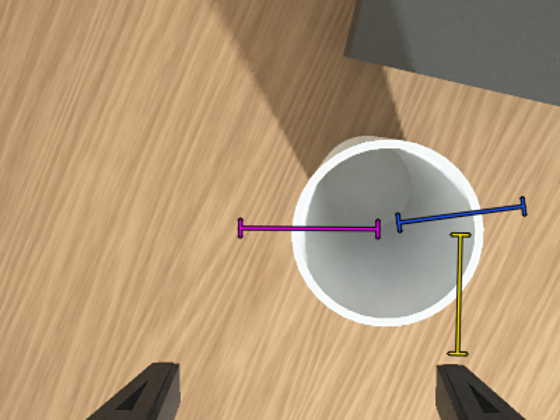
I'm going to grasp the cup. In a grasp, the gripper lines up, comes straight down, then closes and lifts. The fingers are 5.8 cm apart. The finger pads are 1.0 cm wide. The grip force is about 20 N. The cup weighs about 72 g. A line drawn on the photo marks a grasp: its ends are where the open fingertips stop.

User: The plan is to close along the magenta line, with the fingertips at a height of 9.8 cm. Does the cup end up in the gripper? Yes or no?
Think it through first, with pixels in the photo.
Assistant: Open fingertips: (240, 228) and (377, 229)
Way in: clear.
Between the pads: nothing. They close 0.2 cm short of it.
Answer: No
